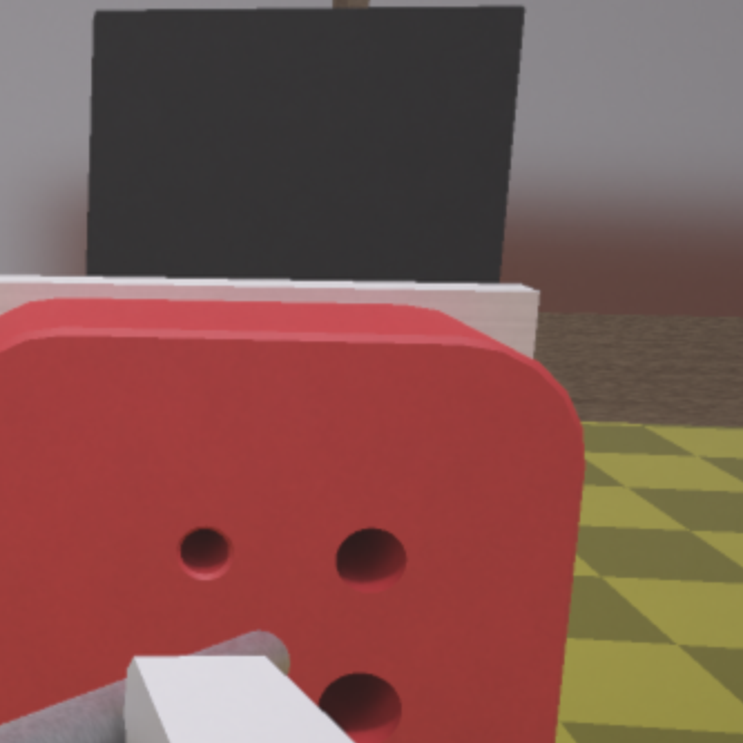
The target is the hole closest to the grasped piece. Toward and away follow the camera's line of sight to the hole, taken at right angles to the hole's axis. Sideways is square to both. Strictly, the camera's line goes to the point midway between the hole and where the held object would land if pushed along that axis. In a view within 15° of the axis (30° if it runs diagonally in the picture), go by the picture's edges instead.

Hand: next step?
Tilt the grasped piece's back end 25 degrees right and 24 degrees away from the camera, pivoting on its tip. Shift the grasped piece 1.6 mm left and 2.0 mm towards the camera. Then slide it straight in.
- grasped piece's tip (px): [262, 658]
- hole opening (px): [205, 553]
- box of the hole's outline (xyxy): [180, 530, 229, 575]
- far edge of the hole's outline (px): [213, 574]
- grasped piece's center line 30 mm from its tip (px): [77, 737]
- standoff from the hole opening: 20.2 mm
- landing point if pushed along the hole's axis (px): [227, 566]
